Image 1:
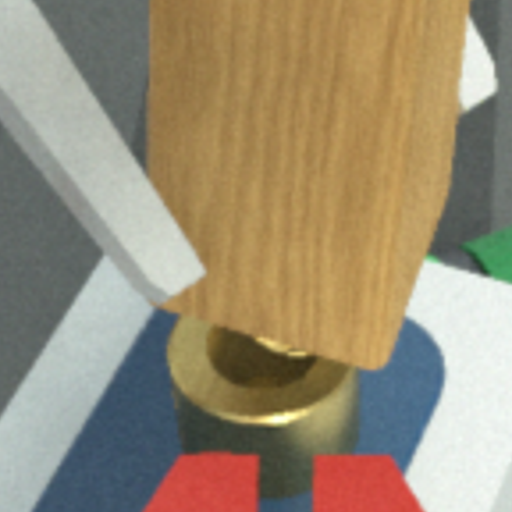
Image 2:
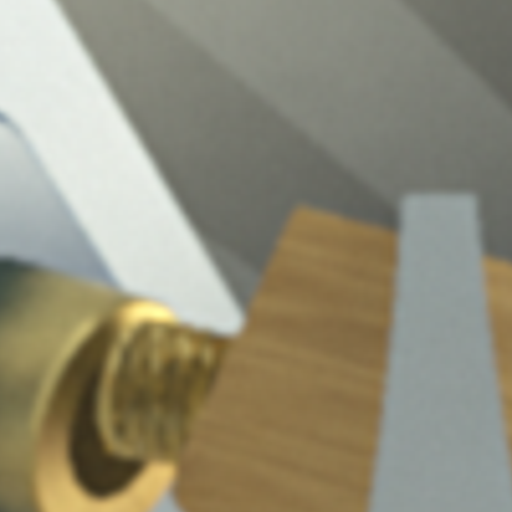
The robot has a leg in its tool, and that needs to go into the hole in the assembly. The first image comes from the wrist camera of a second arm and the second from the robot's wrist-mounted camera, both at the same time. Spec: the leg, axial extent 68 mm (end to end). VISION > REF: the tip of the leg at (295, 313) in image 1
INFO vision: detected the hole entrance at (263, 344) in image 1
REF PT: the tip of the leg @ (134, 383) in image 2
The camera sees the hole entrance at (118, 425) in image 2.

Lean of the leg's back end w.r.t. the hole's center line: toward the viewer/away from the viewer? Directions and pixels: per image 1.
toward
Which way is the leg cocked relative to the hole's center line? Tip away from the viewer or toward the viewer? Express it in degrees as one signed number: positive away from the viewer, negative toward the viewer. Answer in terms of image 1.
7
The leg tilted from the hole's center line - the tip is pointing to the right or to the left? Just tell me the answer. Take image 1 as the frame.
left
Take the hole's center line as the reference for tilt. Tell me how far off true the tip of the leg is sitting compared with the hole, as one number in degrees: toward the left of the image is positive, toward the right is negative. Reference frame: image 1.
4°
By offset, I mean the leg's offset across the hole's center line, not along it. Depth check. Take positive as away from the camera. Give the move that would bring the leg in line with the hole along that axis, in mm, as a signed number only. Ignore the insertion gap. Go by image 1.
-2.1
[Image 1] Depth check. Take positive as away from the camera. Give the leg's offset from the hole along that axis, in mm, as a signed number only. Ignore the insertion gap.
+2.1
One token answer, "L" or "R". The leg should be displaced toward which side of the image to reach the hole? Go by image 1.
L
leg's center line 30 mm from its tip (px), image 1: (309, 100)
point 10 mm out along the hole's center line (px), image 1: (258, 272)
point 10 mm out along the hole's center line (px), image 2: (234, 464)
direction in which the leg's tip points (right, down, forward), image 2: [-0.91, -0.22, 0.34]
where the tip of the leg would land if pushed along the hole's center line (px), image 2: (115, 377)
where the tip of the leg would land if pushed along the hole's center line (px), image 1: (295, 324)
